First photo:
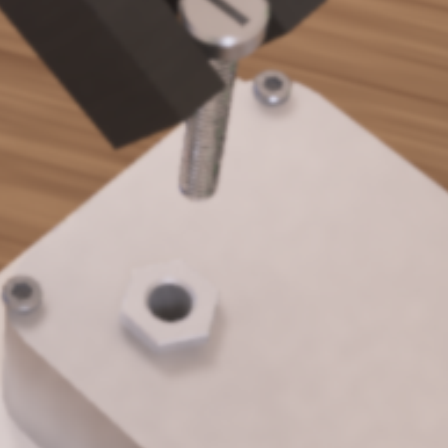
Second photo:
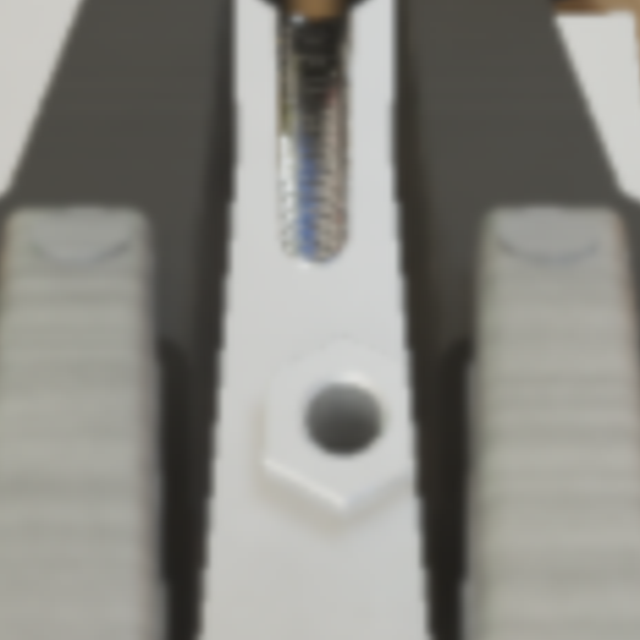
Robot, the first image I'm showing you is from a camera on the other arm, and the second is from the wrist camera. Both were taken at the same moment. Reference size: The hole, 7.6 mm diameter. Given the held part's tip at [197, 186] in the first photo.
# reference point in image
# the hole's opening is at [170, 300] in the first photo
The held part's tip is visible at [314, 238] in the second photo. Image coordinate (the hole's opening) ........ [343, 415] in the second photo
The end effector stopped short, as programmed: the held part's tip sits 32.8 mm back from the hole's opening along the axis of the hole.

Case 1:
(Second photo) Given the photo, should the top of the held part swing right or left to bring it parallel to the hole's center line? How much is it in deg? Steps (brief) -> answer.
Tip at [314, 238]
30 mm back along its center line: [314, 28]
If it were straight, that would be at [293, 27]
The difference has a component of 20.4 px right
At about 13.8 px/mm, that's 20.4 / 13.8 = 1.5 mm
Its top leans asin(1.5 / 30) = 3° that way, so its tip points left
Final answer: left, 3°
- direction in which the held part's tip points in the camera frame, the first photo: [0.07, 0.47, 0.88]
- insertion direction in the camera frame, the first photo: [0.04, 0.50, 0.87]
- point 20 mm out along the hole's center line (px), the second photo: [334, 312]
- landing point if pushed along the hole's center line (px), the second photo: [331, 415]
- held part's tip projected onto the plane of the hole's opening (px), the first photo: [175, 296]
